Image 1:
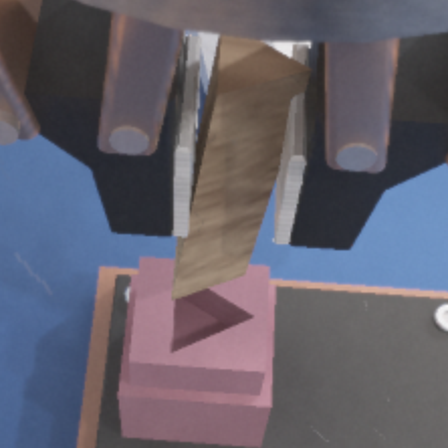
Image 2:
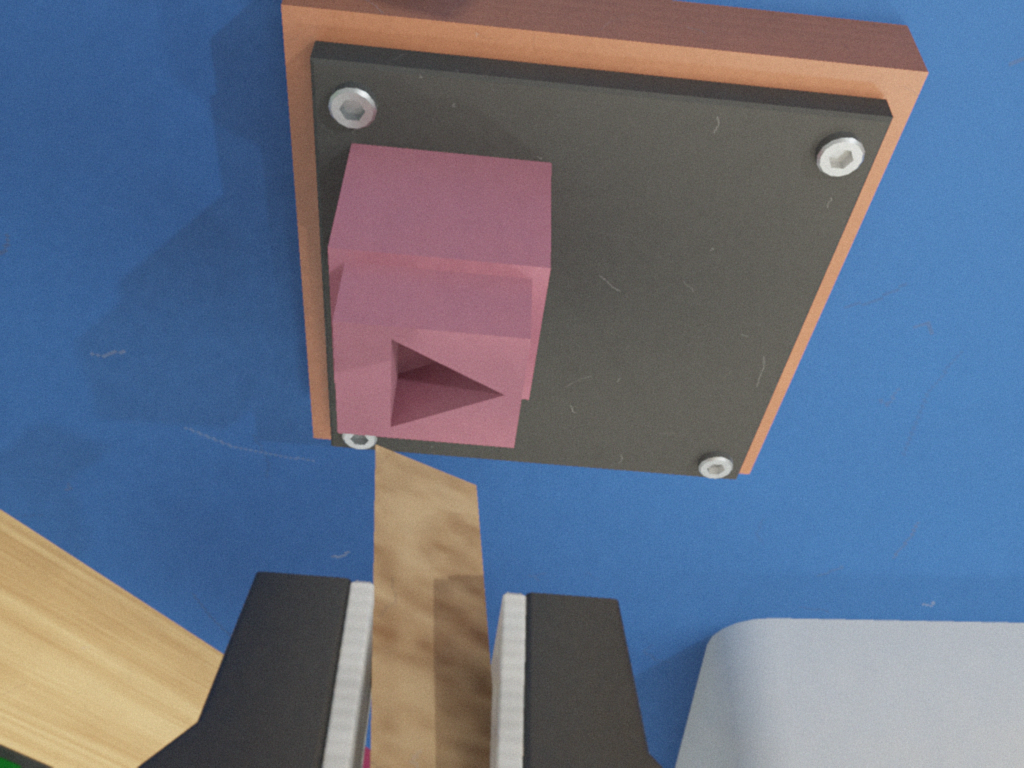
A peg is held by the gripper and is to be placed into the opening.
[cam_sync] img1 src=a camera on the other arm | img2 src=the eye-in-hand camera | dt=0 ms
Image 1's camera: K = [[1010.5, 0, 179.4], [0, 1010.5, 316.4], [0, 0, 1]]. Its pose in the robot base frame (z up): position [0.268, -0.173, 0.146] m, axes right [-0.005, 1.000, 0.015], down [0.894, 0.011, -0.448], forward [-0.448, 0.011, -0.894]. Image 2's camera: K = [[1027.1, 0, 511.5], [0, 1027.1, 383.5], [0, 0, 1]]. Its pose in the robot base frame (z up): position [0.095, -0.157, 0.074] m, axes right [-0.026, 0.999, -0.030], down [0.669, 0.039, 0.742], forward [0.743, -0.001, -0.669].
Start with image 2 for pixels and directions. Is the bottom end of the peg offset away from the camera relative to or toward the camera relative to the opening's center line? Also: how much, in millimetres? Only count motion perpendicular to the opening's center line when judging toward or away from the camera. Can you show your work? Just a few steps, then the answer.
Image 2: leading end at (409, 485), opening at (429, 388)
Image 1: leading end at (197, 269), opening at (201, 312)
Let g be the gap along the axis, d the offset away from image 2's camera, and s the offset to the right in image 2
s ≈ -1.0 mm
In image 2 it looks 11.1 mm out along the axis: 0.75 g + 0.66 d = 11.1
In image 1 it looks 6.9 mm out along the axis: 0.45 g - 0.89 d - 0.04 s = 6.9
Solving: g = 14.9 mm, d = -0.2 mm
Final answer: 0.2 mm toward

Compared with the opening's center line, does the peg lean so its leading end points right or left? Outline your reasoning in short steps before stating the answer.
Leading end at (409, 485)
30 mm back along its center line: (413, 731)
If it were straight, that would be at (378, 745)
The difference has a component of 33.0 px right
At about 10.86 px/mm, that's 33.0 / 10.86 = 3.0 mm
Its back end leans asin(3.0 / 30) = 6° that way, so its leading end points left
Final answer: left

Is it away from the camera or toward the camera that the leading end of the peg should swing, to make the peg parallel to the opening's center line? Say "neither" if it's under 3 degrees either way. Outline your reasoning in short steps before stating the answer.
If it were straight, the peg would be seen about 54° from end-on
It's seen about 48° from end-on
Its back end leans 54 - 48 = 6° toward the camera, so its leading end points away from the camera
Final answer: toward

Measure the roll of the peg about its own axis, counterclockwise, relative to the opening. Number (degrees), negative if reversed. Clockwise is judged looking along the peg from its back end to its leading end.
0
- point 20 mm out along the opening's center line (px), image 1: (205, 254)
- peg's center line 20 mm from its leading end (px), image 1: (218, 189)
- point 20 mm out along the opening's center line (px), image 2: (413, 524)
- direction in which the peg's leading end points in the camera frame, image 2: [-0.09, -0.68, 0.73]
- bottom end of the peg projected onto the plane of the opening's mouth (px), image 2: (420, 387)
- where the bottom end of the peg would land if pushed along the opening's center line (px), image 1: (195, 311)
